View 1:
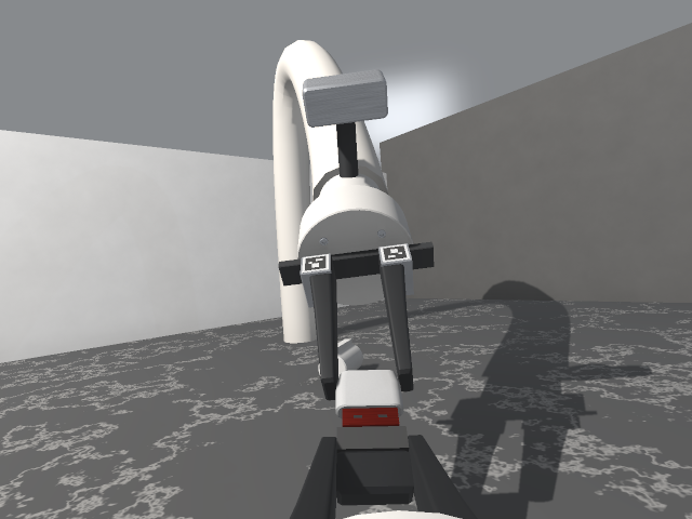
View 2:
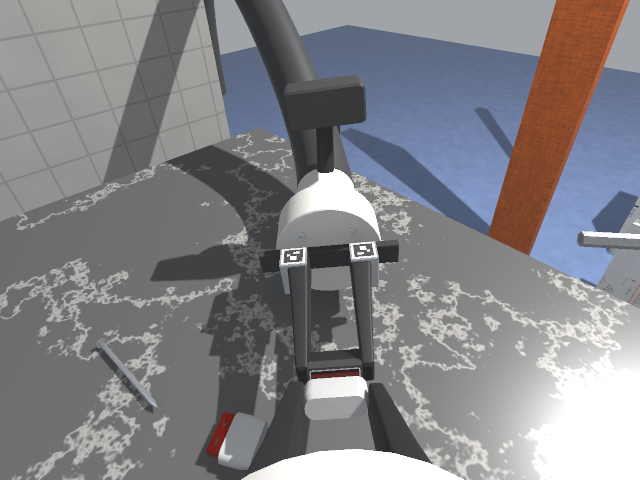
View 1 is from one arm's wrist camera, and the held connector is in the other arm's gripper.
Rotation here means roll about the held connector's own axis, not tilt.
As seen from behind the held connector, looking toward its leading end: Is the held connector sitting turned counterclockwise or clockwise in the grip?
counterclockwise
